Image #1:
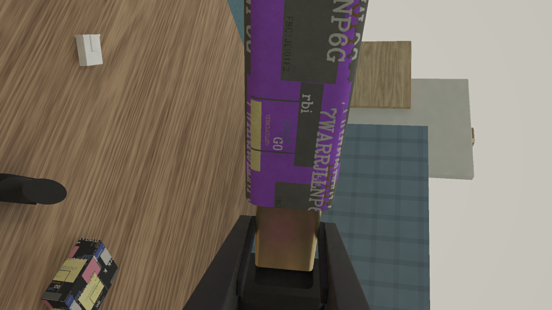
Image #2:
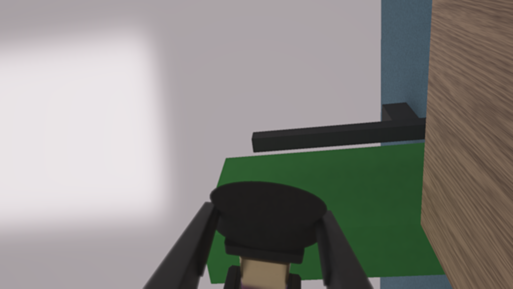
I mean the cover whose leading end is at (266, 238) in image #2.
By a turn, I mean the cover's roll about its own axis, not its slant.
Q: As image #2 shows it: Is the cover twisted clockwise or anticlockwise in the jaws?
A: clockwise

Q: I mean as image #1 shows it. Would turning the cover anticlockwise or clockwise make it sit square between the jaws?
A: clockwise

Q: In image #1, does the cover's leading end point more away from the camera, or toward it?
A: toward

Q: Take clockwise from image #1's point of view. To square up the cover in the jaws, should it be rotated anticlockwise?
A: no
